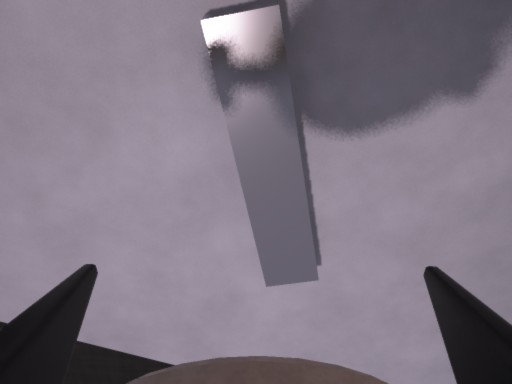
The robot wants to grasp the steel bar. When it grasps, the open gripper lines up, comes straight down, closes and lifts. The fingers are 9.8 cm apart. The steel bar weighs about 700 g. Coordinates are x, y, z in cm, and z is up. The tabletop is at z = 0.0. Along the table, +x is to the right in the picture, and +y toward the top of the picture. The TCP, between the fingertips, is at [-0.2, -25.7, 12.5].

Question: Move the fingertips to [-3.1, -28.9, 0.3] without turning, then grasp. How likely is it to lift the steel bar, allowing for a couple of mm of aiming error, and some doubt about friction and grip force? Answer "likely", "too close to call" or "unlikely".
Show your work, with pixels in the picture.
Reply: Open fingertips: [129, 163] and [293, 164]
Their height above the table: 0.3 cm
Way in: a finger hits the steel bar at [299, 176].
Answer: unlikely
